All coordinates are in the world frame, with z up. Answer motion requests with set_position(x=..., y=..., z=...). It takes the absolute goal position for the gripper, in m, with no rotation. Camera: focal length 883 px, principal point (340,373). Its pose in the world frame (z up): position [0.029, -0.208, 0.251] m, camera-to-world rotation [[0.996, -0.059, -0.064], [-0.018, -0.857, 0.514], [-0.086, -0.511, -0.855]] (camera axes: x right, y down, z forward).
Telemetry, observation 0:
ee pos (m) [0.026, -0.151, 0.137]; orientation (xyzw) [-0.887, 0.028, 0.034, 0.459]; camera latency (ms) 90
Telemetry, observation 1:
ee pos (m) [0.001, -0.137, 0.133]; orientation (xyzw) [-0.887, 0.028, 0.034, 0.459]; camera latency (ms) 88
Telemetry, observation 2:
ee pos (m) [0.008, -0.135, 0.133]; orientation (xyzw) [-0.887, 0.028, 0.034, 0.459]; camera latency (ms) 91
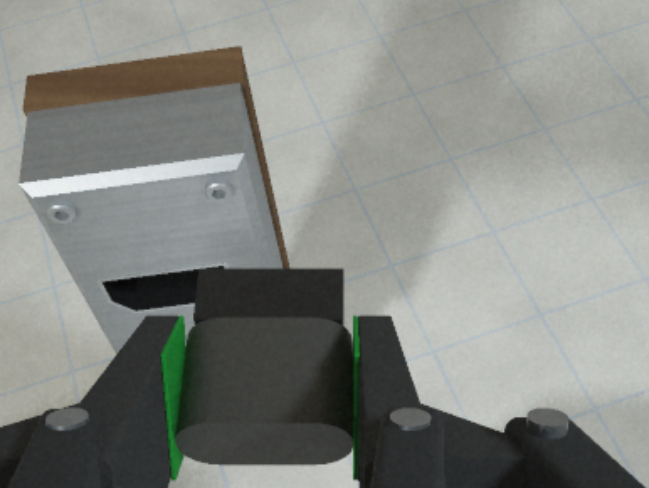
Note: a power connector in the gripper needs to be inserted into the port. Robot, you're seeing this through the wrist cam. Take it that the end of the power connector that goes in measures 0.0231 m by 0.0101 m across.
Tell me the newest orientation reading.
[-0.887, 0.028, 0.034, 0.459]
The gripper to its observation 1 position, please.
set_position(x=0.001, y=-0.137, z=0.133)
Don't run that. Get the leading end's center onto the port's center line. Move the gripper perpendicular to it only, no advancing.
set_position(x=-0.015, y=-0.137, z=0.112)
